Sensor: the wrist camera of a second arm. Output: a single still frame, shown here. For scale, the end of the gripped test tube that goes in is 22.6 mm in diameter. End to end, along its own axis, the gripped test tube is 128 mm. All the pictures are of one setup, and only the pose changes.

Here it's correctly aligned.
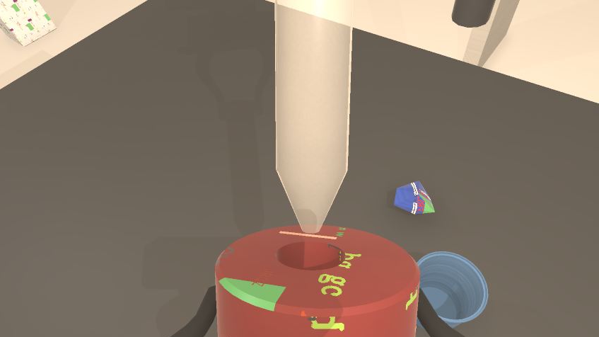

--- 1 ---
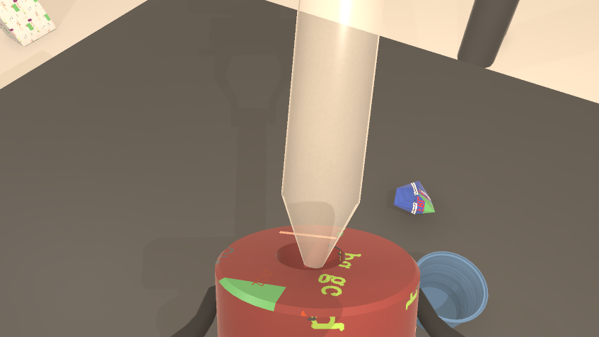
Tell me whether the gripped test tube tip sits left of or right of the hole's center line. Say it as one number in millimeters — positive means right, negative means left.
1.0

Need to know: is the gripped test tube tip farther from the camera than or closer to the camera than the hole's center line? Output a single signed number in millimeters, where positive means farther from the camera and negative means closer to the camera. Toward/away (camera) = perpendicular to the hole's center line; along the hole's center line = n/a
-13.2

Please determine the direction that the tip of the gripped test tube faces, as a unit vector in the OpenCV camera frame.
[-0.09, 0.99, 0.14]
